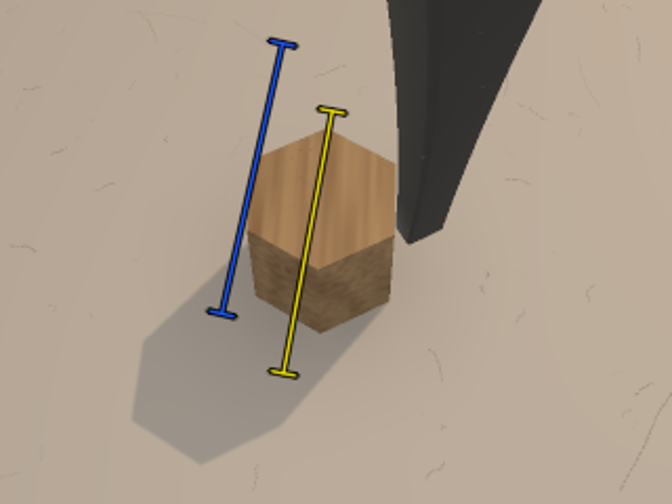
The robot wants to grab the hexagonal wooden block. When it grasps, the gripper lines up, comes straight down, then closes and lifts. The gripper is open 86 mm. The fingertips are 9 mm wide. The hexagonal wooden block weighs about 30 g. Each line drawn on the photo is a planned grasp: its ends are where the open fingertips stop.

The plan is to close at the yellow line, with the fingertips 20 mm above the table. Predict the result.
It's held firmly, and lifts cleanly.
